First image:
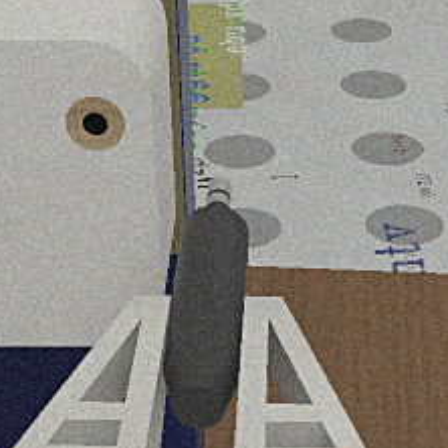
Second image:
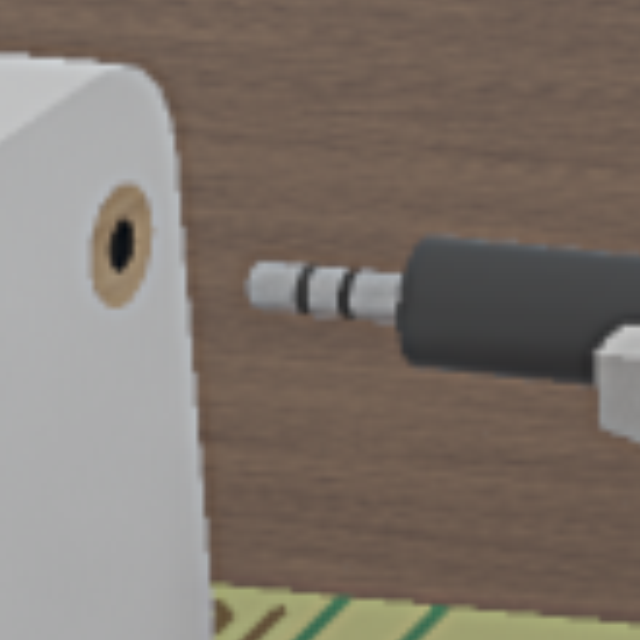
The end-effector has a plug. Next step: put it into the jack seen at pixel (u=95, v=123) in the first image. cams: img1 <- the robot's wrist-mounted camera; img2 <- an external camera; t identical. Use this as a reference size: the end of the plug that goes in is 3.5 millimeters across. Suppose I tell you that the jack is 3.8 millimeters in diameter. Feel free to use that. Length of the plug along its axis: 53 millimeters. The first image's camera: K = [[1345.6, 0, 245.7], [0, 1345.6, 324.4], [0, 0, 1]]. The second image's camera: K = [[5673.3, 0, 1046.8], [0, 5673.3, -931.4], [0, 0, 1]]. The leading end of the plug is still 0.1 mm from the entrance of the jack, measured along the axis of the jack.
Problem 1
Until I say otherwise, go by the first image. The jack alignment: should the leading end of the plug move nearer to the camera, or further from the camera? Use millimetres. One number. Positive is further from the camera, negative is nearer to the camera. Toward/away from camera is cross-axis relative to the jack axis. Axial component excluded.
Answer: -6.1

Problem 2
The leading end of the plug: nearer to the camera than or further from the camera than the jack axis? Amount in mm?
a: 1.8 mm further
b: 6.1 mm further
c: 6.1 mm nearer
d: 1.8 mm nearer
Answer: b
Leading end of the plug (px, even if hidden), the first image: (219, 185)
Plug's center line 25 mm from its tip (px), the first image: (211, 277)
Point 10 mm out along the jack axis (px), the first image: (86, 156)
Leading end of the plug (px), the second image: (255, 284)
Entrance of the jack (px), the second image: (121, 245)
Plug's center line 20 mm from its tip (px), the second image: (501, 309)
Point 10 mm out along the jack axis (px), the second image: (247, 257)
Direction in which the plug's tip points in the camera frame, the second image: [-0.94, -0.01, 0.35]
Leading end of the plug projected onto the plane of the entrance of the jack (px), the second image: (253, 284)
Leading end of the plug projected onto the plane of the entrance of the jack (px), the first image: (220, 184)
